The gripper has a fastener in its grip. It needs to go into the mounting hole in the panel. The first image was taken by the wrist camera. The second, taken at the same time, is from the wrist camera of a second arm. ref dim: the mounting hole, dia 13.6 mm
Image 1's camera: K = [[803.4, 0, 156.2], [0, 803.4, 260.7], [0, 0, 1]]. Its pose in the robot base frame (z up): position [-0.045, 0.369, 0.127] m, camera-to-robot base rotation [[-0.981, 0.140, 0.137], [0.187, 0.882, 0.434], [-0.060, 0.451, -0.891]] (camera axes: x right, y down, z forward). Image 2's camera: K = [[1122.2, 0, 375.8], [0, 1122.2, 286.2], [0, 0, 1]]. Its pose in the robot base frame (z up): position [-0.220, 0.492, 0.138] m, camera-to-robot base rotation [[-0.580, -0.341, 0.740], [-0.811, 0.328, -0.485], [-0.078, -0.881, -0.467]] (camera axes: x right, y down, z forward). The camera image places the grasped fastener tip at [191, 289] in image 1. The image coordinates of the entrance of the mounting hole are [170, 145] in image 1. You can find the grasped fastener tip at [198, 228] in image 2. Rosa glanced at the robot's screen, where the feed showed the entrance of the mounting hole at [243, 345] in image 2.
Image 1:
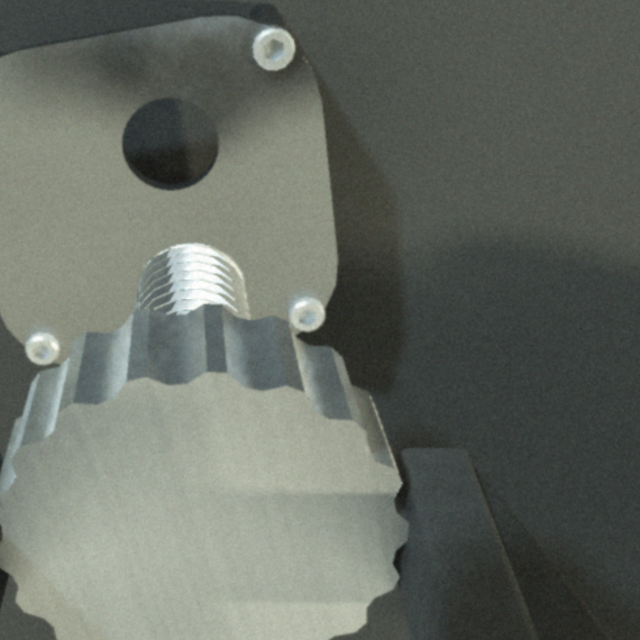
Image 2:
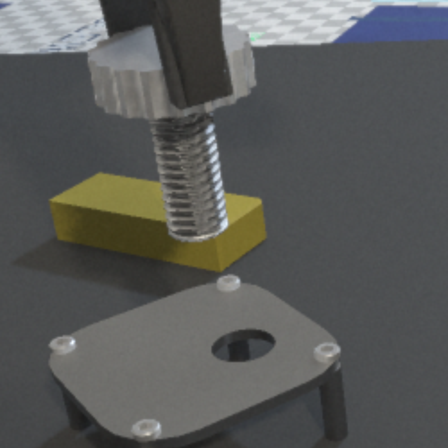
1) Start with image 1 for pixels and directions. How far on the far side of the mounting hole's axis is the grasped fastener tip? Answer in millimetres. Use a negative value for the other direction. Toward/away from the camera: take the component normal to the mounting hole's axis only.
6
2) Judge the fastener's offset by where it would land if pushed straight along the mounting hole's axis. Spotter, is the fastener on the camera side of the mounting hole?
No
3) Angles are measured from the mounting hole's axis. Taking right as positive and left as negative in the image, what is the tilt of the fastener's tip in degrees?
-2°
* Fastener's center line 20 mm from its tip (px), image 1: [194, 400]
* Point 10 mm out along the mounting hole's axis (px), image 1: [166, 170]
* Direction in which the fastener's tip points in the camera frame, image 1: [0.03, -0.45, 0.89]
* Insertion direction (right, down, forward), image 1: [0.06, -0.45, 0.89]
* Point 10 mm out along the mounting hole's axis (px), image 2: [237, 303]
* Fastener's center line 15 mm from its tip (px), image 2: [187, 156]
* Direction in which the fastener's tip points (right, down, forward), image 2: [0.06, 0.87, 0.50]
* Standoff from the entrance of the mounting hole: 30 mm
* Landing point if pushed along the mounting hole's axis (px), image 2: [220, 361]
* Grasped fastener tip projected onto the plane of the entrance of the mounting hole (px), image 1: [195, 187]
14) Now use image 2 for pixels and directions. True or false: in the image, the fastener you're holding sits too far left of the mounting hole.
True
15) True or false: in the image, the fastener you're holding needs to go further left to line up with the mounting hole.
False
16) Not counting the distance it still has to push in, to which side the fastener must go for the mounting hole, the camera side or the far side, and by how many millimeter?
To the far side, 5 mm.
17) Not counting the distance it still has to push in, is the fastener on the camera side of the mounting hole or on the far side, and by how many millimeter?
On the camera side, 5 mm.
